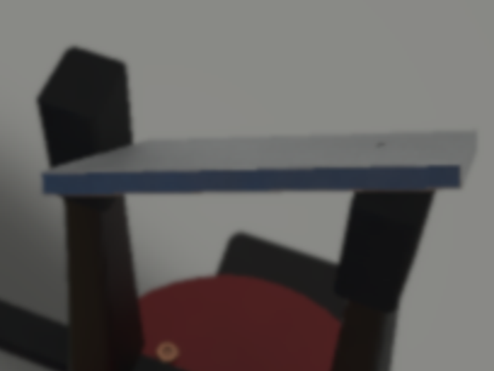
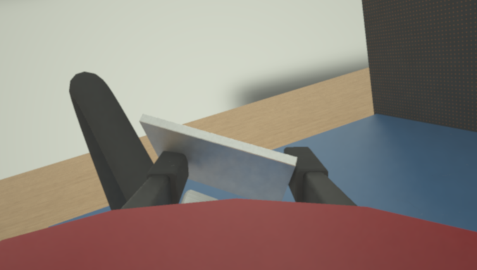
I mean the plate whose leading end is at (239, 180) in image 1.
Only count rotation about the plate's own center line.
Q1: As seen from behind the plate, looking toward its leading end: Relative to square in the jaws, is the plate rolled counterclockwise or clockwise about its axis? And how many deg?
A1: Clockwise, 19.5°
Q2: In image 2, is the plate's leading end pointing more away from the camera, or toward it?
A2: Away
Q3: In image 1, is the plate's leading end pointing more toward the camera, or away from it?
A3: Toward
